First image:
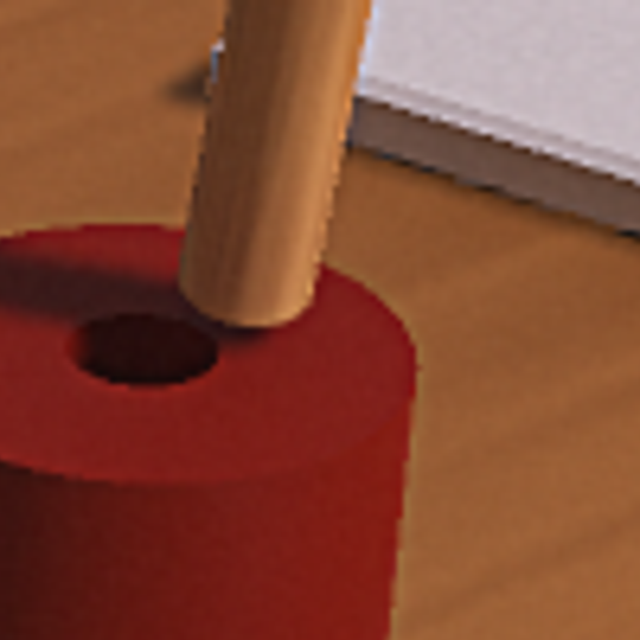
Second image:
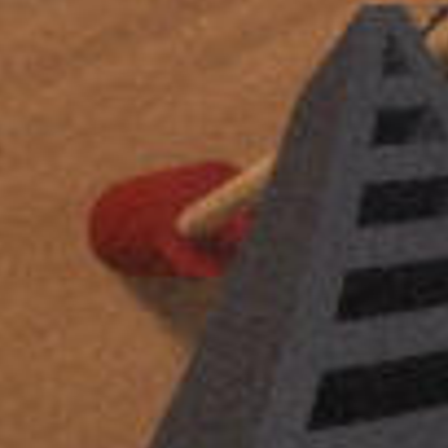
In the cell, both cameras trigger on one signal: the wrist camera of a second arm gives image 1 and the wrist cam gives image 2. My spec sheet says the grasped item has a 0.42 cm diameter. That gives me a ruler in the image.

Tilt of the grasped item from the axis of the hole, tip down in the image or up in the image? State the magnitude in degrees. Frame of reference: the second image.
12 deg down
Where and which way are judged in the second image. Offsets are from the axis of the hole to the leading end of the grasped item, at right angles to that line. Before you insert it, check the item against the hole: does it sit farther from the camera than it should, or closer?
Closer
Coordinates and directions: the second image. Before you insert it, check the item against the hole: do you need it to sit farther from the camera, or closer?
Farther
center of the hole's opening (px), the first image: [142, 350]
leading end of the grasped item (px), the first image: [244, 282]
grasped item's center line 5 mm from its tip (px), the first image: [272, 144]
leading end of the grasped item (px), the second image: [192, 223]
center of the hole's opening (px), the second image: [210, 219]
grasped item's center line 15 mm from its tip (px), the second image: [239, 194]
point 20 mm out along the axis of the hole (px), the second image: [281, 209]
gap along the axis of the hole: 0.0015 m
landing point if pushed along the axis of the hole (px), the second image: [187, 224]
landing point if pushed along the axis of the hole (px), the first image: [240, 329]
